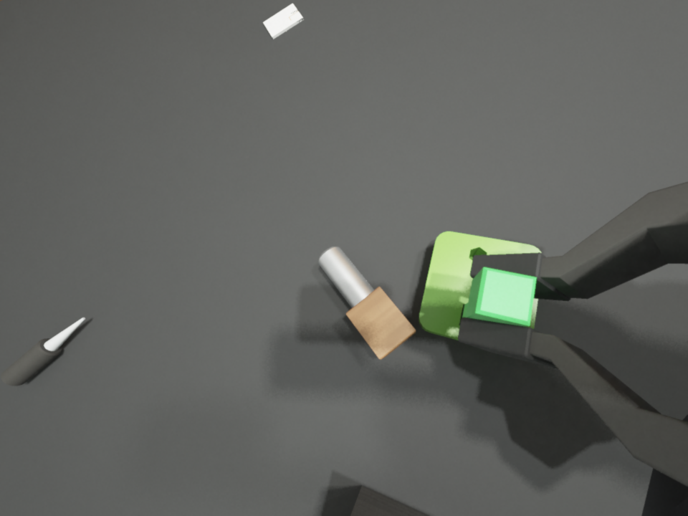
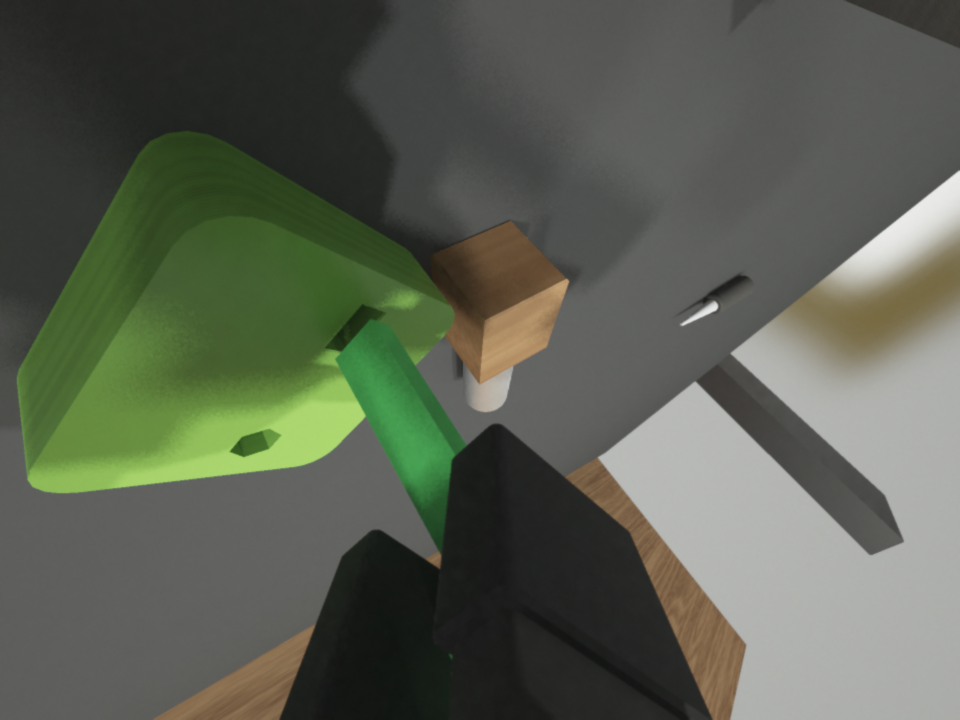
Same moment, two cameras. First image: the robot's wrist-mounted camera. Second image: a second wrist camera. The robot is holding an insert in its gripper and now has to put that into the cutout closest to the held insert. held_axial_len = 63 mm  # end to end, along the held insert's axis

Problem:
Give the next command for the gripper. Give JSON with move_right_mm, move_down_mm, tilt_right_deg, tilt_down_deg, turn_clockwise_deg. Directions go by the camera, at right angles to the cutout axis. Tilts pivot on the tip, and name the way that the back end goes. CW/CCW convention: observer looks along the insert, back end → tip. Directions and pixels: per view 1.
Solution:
{"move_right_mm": 0.0, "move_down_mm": -0.1, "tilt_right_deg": 0, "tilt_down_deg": 0, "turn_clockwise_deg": 0}
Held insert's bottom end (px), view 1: [467, 315]
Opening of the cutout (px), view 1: [466, 315]
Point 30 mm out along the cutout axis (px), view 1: [479, 309]
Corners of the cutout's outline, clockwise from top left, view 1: [463, 304], [474, 306], [470, 327], [459, 325]
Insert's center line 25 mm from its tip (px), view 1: [478, 309]
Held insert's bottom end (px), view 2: [362, 341]
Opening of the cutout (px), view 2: [355, 331]
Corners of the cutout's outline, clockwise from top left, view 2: [362, 305], [384, 313], [348, 354], [324, 349]
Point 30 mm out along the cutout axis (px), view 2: [442, 478]
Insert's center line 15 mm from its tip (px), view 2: [403, 411]
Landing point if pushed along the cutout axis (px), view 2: [355, 330]
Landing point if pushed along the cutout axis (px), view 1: [466, 316]
